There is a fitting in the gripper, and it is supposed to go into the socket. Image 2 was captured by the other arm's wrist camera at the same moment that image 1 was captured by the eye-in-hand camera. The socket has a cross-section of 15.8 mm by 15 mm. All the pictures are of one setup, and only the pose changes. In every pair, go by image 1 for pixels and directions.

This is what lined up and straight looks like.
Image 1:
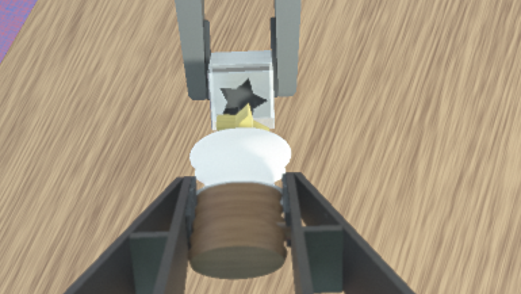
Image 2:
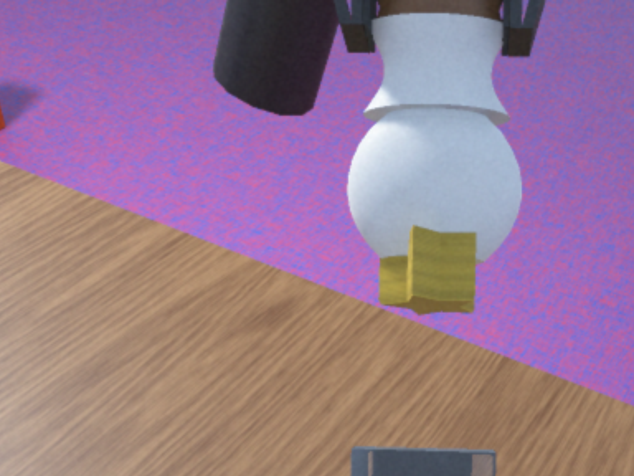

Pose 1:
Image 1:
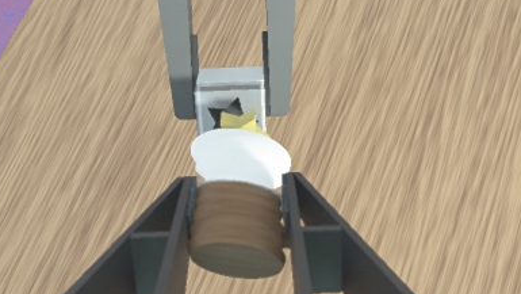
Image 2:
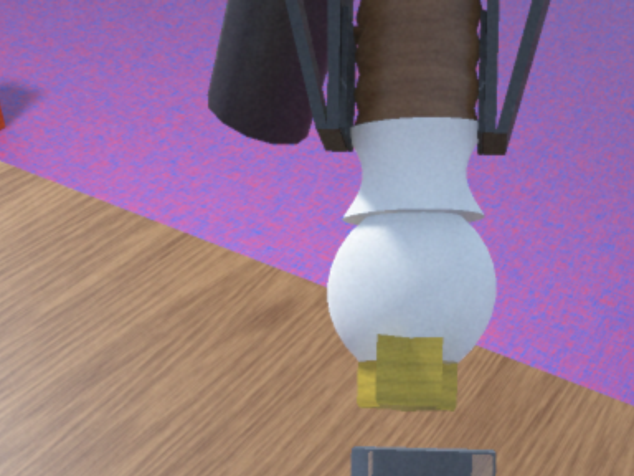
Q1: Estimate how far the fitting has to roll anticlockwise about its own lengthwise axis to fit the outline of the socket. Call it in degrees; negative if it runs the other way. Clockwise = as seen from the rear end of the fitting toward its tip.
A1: 12
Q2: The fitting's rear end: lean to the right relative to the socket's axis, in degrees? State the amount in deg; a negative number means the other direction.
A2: 0
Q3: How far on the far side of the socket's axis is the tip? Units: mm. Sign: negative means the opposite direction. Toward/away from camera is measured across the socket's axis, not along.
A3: -0.3
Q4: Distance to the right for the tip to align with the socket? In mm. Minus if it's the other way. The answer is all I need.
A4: -3.2

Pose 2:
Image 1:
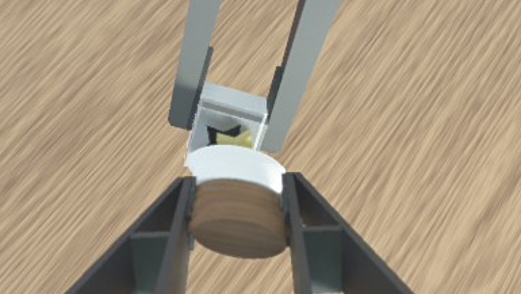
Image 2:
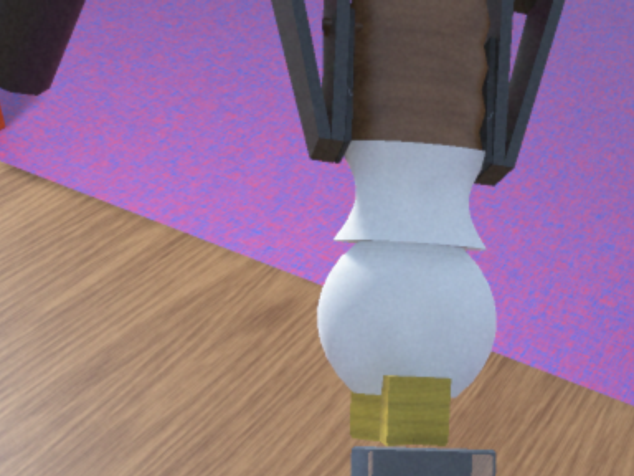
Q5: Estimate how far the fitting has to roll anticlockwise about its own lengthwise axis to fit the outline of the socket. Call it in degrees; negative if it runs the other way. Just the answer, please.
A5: -6
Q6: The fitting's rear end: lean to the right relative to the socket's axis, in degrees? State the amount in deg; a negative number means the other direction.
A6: 1
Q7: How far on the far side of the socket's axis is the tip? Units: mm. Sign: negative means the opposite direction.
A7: 0.9
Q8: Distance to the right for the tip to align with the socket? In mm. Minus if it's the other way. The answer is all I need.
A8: -3.6
